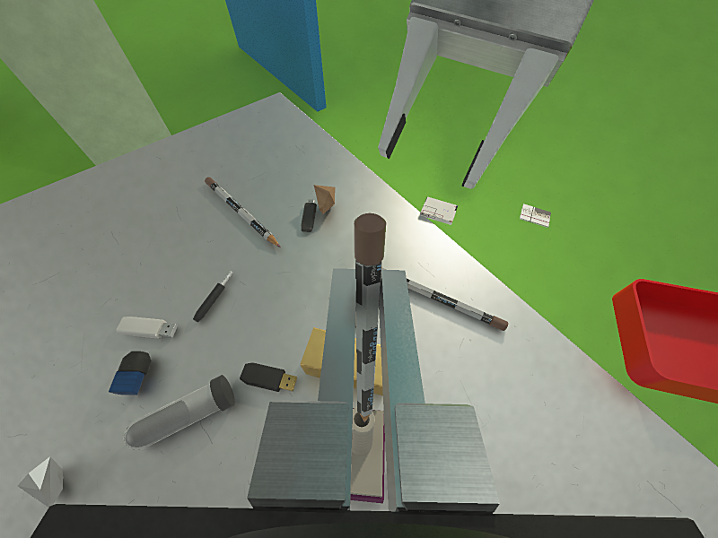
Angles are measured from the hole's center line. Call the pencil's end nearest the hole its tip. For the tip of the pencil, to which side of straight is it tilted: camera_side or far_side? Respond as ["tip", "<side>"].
["tip", "far_side"]

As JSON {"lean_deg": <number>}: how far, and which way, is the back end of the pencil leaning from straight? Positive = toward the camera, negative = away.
{"lean_deg": 4}

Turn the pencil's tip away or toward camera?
toward

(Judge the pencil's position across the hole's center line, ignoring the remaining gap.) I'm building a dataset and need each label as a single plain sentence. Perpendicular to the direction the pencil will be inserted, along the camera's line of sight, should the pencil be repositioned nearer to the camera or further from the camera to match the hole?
It should be repositioned further from the camera.

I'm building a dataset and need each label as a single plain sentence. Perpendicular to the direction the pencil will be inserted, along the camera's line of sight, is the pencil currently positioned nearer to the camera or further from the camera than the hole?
It is positioned nearer to the camera.

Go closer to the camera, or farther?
Farther.

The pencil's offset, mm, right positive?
2.1 mm

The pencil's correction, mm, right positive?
-2.1 mm
